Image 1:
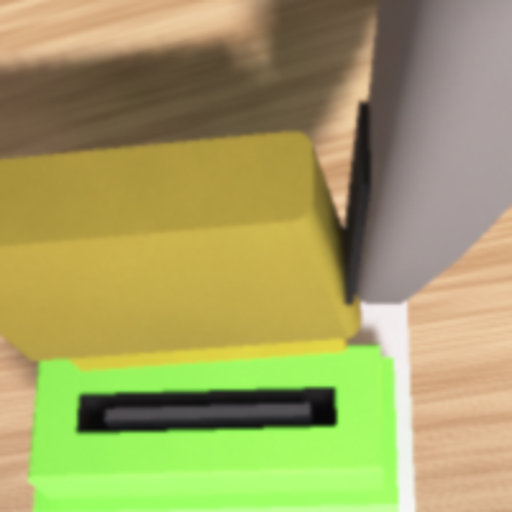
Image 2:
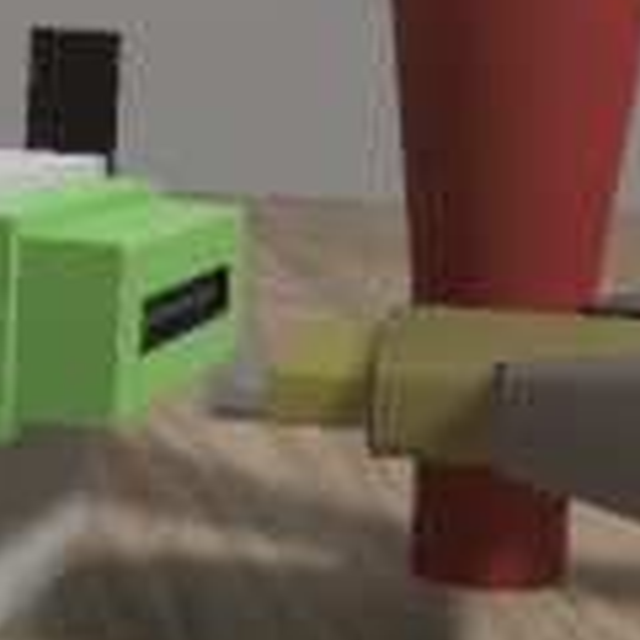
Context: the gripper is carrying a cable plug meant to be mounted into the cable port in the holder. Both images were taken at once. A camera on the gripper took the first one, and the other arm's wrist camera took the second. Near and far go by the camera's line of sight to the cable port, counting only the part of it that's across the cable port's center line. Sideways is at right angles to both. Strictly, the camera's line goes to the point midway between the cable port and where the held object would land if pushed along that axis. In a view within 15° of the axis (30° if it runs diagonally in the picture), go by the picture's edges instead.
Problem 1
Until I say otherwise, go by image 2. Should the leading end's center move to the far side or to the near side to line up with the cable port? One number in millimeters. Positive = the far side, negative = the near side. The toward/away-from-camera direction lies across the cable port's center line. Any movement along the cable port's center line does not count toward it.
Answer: +1.3
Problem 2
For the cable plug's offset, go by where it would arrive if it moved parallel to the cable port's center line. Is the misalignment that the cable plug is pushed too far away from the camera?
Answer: No
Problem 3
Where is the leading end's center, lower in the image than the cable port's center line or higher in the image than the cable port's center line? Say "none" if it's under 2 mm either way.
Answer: lower
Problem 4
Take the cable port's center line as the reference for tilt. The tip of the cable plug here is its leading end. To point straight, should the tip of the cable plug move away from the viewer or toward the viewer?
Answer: away
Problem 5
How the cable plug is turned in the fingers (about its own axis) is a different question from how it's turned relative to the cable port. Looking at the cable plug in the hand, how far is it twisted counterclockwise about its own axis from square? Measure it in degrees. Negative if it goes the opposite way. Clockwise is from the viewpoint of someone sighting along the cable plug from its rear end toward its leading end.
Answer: 0.0
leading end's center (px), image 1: (212, 342)
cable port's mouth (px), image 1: (206, 410)
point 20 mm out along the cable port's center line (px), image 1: (182, 358)
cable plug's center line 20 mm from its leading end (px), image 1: (166, 280)
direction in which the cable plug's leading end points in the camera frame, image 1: [0.15, 0.37, 0.92]
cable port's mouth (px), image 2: (188, 306)
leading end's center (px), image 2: (285, 367)
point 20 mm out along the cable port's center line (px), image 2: (374, 322)
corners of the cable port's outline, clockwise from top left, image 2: (142, 299), (230, 262), (228, 311), (139, 357)
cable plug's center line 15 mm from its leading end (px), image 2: (430, 377)
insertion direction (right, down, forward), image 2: [-0.98, -0.06, 0.20]
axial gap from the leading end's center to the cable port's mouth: 11.4 mm
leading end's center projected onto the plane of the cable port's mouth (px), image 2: (180, 358)
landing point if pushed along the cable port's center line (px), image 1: (224, 372)
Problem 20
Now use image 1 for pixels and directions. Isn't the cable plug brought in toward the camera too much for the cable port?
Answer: No
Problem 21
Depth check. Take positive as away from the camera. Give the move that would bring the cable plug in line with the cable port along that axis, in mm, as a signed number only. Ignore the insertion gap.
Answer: -3.9
